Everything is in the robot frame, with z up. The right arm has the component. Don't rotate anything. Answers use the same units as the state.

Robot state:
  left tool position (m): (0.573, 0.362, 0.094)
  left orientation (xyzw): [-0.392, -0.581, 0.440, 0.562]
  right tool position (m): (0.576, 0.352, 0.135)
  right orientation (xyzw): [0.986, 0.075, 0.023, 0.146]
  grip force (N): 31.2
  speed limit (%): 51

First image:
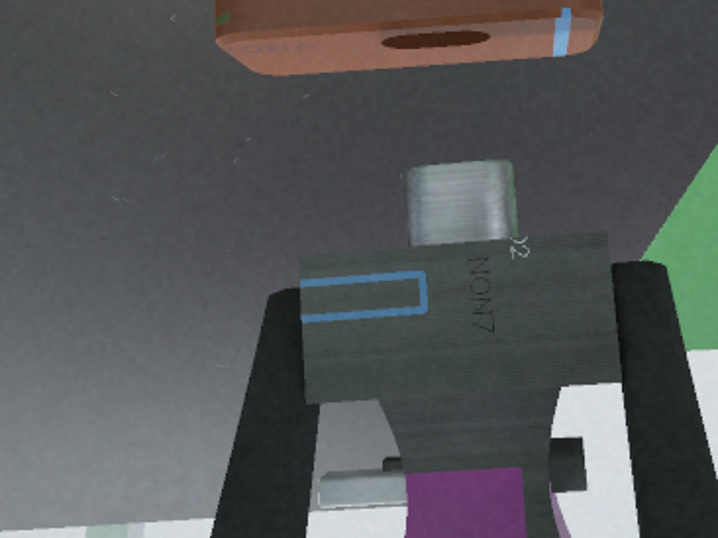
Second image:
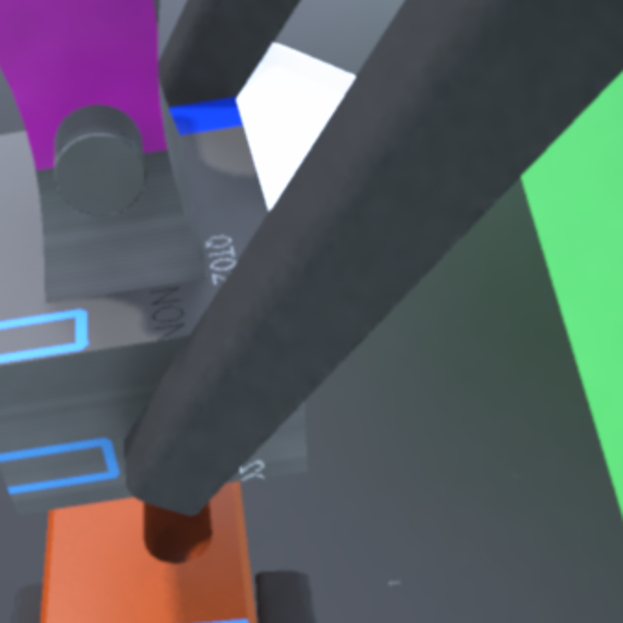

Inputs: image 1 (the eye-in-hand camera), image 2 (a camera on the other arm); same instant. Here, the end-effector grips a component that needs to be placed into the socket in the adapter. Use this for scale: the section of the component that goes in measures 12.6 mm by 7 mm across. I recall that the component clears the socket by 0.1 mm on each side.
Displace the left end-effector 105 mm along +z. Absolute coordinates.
(0.573, 0.362, 0.199)
